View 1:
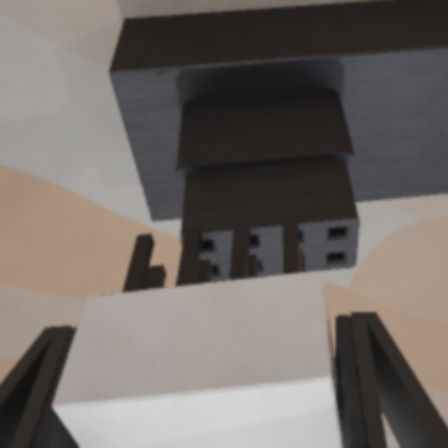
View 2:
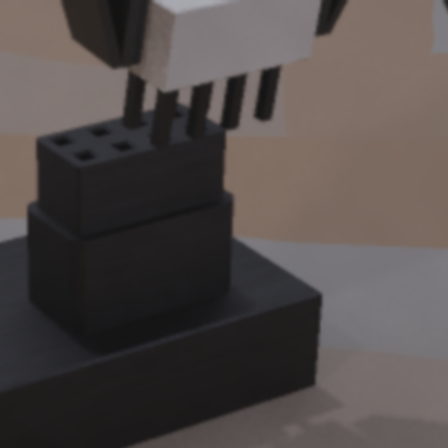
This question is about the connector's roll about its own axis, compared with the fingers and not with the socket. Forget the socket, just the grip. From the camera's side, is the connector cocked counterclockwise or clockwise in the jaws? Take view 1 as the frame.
counterclockwise
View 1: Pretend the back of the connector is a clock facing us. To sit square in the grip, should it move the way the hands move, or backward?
It should move the way the hands move, 6°.
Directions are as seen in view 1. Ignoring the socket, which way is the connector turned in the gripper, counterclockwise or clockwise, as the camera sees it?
It's turned counterclockwise in the gripper.
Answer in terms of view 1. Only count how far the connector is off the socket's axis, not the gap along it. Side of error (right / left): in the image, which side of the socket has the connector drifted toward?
Left
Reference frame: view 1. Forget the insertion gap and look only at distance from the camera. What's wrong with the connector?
Too close to the camera.
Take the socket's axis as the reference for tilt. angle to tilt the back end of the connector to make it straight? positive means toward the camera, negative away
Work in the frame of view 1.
-6°
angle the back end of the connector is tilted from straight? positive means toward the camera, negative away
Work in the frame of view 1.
+6°
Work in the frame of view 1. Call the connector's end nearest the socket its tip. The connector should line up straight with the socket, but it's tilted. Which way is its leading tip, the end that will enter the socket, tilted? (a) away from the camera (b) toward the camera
a
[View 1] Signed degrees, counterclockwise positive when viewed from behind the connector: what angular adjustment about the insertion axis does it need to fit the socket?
-6
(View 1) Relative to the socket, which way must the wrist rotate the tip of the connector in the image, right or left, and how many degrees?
Left, 4 degrees
